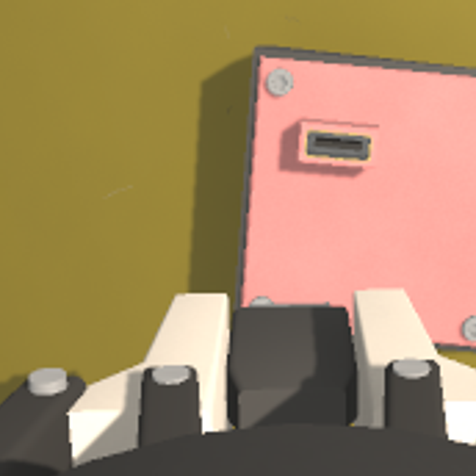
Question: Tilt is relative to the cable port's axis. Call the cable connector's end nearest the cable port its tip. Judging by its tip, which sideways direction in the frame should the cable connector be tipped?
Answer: Right

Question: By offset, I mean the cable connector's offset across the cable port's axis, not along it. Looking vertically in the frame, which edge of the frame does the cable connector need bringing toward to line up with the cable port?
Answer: The top edge

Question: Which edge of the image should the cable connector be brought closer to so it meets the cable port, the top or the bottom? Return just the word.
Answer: top

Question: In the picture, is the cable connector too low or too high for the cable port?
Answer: It's too low in the picture.

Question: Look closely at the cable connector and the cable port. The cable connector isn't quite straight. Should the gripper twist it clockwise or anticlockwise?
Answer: clockwise

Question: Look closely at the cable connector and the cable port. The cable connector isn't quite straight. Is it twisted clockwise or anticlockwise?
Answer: anticlockwise

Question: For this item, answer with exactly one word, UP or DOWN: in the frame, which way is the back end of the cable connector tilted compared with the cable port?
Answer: DOWN

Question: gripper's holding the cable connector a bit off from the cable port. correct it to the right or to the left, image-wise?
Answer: to the right

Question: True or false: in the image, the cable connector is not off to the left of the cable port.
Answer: False
